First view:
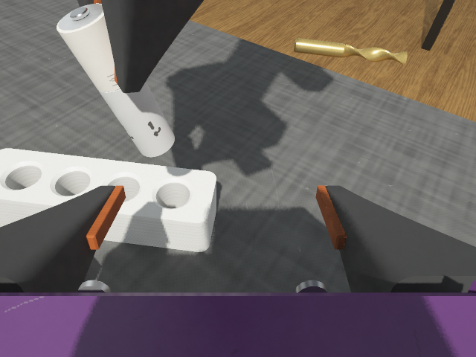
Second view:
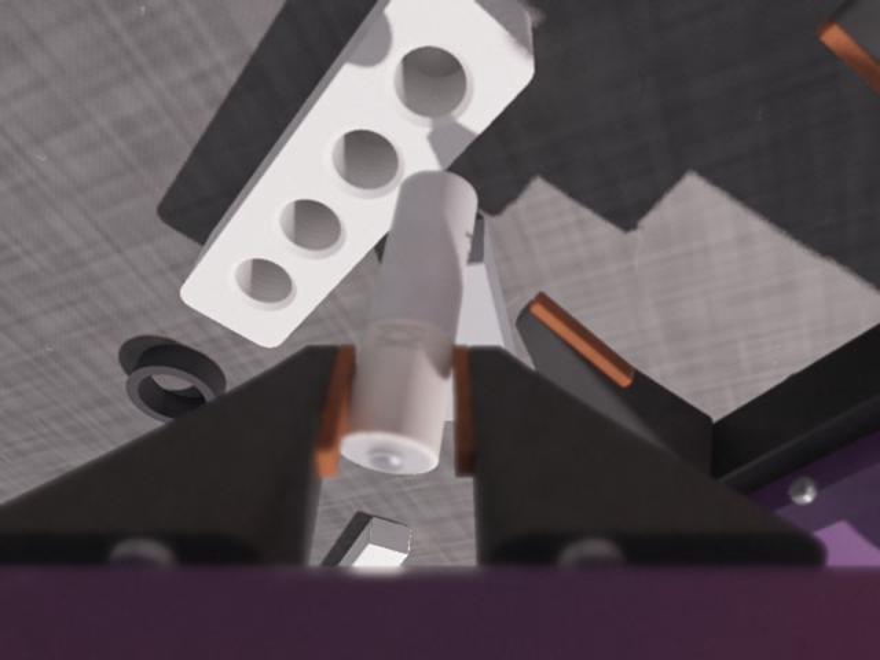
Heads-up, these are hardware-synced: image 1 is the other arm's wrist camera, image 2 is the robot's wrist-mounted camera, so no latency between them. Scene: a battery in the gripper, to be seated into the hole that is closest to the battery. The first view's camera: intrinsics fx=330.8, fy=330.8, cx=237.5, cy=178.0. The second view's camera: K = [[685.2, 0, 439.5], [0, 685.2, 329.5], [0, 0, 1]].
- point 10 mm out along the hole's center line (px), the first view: (170, 178)
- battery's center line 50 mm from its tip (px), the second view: (387, 456)
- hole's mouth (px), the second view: (429, 86)
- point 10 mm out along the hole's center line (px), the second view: (425, 106)
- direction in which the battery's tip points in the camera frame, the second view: [0.14, -0.84, 0.52]
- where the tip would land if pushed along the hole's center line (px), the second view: (449, 105)
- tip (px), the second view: (437, 196)
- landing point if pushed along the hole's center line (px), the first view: (168, 202)
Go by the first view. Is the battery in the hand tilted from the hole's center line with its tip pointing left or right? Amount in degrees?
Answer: right, 16 degrees
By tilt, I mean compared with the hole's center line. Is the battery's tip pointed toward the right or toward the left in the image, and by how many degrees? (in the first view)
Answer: Toward the right, 16°
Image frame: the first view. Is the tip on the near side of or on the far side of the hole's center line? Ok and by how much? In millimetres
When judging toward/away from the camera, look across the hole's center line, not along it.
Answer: near side, 5 mm
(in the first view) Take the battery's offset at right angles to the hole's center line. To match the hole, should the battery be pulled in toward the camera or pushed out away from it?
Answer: Pushed out
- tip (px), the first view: (157, 143)
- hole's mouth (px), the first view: (172, 192)
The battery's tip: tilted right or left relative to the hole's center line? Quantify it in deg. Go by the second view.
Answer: right, 2 degrees
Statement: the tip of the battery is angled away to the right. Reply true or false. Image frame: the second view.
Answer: true
